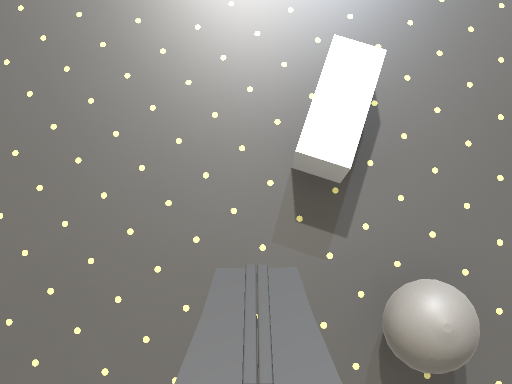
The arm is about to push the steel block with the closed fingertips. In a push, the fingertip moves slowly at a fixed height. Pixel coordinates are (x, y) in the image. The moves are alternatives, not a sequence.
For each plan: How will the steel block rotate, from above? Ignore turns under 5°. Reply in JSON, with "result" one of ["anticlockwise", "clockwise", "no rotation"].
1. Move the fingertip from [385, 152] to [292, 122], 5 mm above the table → {"result": "clockwise"}
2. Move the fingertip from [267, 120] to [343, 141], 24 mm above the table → {"result": "anticlockwise"}
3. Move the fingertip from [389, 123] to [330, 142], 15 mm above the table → {"result": "clockwise"}
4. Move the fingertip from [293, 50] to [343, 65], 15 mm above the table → {"result": "clockwise"}
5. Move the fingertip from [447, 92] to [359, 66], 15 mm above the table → {"result": "anticlockwise"}
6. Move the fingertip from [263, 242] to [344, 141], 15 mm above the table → {"result": "anticlockwise"}
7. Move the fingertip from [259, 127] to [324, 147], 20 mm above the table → {"result": "anticlockwise"}
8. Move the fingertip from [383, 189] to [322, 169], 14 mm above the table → {"result": "clockwise"}
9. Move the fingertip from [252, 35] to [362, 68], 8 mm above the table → {"result": "clockwise"}
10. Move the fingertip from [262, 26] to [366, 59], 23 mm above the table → {"result": "clockwise"}
